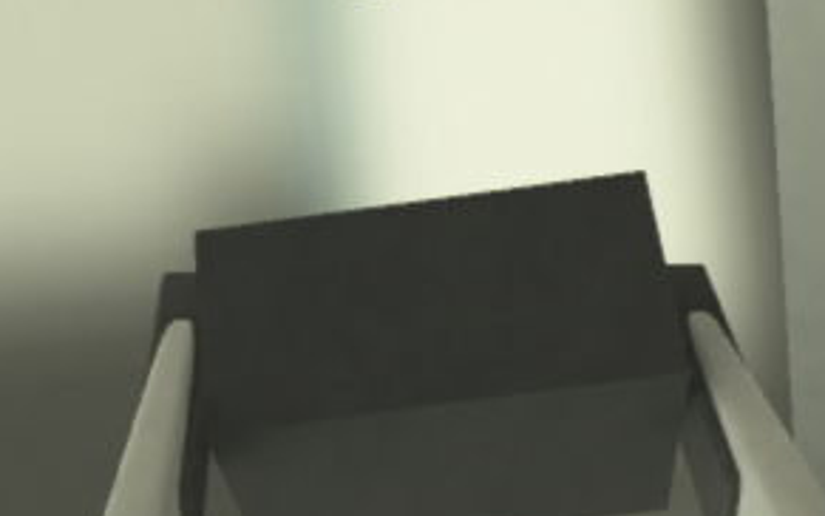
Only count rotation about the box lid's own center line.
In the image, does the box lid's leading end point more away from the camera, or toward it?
Away
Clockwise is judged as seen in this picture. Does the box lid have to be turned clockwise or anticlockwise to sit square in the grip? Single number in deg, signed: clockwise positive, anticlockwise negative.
6.2
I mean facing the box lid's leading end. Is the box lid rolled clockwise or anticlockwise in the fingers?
Clockwise
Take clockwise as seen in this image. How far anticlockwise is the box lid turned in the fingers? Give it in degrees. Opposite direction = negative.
6.2
